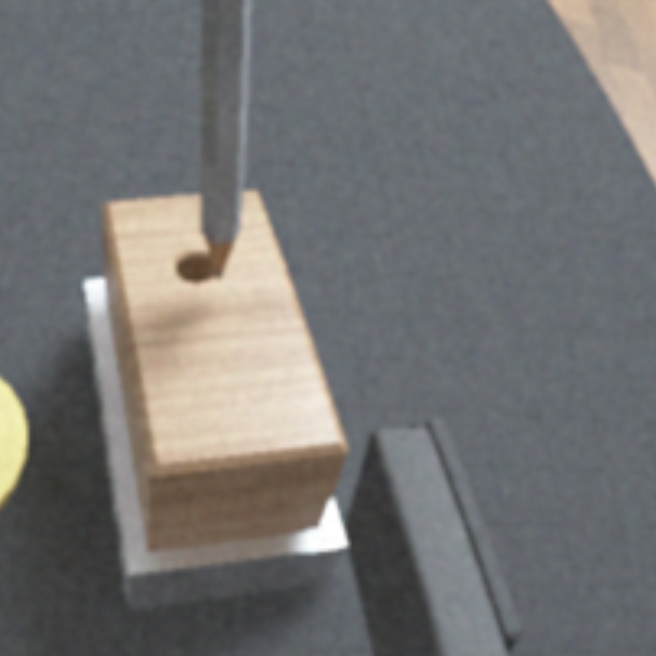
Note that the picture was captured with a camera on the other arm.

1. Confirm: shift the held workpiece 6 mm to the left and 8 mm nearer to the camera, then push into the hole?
Not yet. That move goes the wrong way. Swing the held workpiece's top 2.5° to the right and 4.5° nearer to the camera, pivoting on its bottom. Move the held workpiece 6 mm to the left and 8 mm further from the camera. Then slide it straight in.

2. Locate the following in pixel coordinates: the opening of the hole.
(195, 266)

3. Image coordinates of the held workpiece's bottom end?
(219, 279)

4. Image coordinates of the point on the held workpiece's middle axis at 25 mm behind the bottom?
(222, 195)

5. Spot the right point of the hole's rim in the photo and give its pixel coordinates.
(216, 268)

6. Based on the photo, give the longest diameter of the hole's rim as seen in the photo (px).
42

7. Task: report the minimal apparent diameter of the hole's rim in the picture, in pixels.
29

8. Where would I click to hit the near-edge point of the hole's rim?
(194, 280)

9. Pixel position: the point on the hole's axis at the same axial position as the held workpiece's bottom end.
(196, 255)

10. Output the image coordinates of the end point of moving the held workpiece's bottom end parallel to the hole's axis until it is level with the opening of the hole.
(217, 289)
